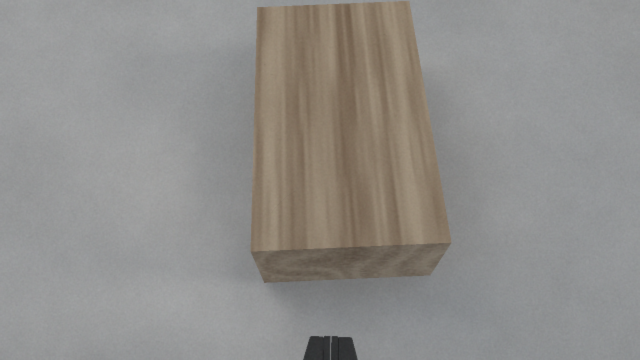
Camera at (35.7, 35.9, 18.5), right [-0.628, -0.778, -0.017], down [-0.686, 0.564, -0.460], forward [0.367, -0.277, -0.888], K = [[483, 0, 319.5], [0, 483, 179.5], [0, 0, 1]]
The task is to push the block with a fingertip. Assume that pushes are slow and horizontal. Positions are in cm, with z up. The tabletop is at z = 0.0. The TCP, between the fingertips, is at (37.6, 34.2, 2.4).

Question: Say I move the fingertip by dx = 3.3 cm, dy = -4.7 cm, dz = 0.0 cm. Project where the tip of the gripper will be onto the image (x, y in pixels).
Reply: (371, 187)

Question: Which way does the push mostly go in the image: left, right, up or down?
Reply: up

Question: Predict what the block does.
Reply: It slides, and turns counterclockwise by about 5° (seen from above).

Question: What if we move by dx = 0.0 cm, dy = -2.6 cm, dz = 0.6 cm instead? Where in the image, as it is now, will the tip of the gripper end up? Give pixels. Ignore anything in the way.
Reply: (393, 286)

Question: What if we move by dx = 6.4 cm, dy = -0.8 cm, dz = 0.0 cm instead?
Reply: (237, 188)
